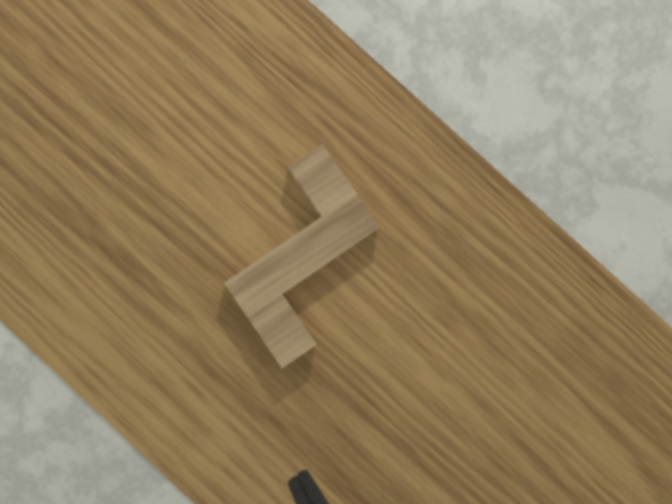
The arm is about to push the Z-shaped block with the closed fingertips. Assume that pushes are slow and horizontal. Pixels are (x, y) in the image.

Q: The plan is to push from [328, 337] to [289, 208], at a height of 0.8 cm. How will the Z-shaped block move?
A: It slides along with almost no turn.
